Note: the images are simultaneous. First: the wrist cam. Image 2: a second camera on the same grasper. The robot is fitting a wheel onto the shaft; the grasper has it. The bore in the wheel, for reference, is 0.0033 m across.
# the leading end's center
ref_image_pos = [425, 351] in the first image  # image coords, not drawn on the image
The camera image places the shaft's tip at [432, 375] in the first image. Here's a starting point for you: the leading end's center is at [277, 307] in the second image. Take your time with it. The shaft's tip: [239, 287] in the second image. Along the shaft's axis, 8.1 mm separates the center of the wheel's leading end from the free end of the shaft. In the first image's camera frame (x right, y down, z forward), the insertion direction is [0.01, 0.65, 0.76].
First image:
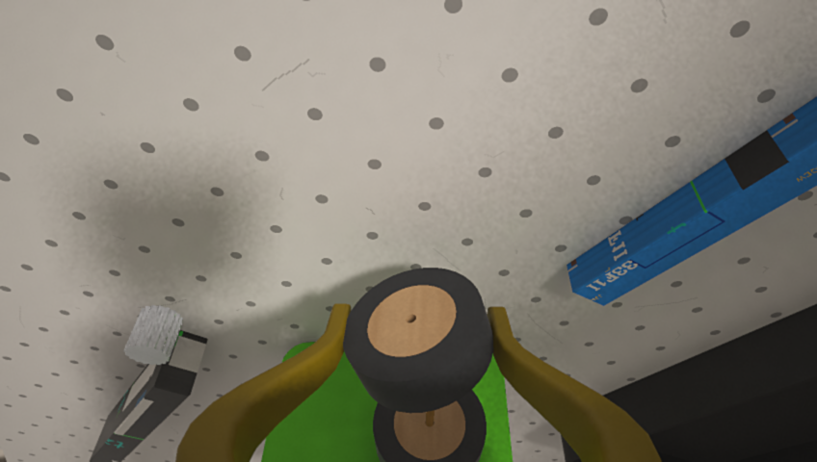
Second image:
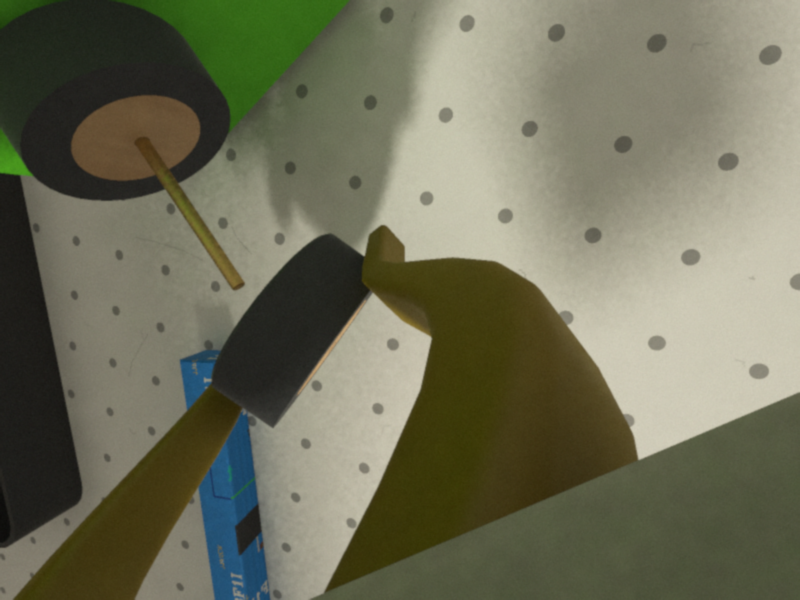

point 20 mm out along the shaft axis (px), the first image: [434, 346]
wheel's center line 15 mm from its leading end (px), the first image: [412, 320]
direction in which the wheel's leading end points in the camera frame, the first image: [0.29, 0.76, 0.58]
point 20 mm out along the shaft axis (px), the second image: [288, 359]
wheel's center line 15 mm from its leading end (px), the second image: [329, 344]
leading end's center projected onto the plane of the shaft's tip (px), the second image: [257, 279]
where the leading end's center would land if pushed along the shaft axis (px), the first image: [425, 363]
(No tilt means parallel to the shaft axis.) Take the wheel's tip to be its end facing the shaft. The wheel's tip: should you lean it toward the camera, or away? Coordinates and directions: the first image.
away
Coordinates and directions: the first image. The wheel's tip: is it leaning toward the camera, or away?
toward
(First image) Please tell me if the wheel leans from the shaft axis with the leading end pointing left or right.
right
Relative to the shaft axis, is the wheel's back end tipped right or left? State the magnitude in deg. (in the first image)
left, 18 degrees
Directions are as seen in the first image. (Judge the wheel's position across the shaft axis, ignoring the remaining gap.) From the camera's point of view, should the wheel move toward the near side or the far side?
Toward the near side.
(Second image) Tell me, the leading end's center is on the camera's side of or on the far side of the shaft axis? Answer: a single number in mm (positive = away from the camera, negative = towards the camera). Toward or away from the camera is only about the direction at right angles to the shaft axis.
2.0
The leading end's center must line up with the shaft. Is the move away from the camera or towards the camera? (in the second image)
towards
